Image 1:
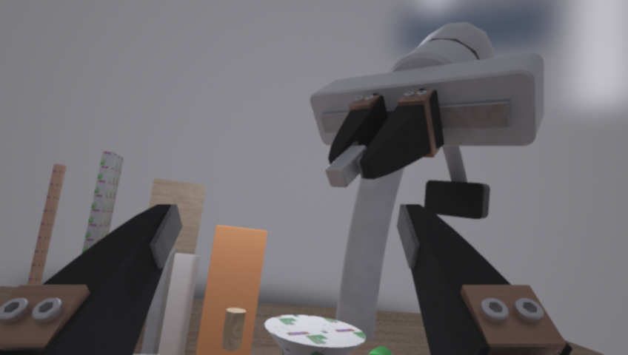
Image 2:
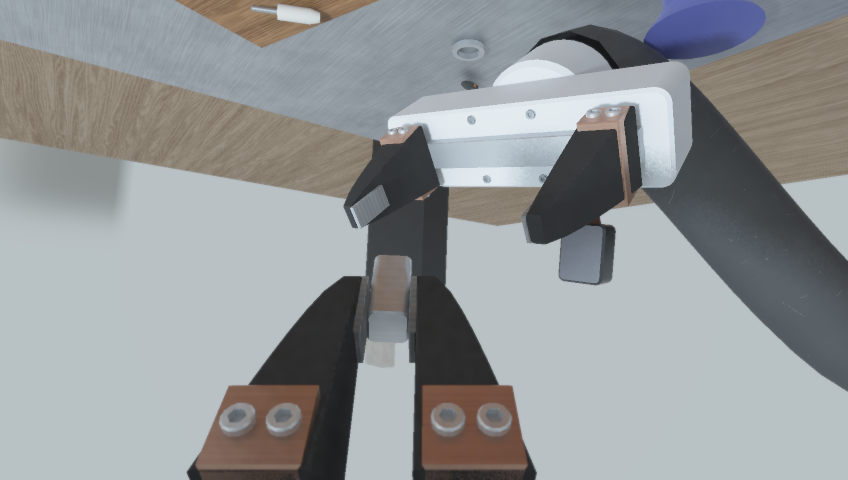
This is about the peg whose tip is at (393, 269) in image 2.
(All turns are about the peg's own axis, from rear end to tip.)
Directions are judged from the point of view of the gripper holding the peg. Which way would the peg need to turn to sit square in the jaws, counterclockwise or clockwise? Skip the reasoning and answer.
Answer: counterclockwise
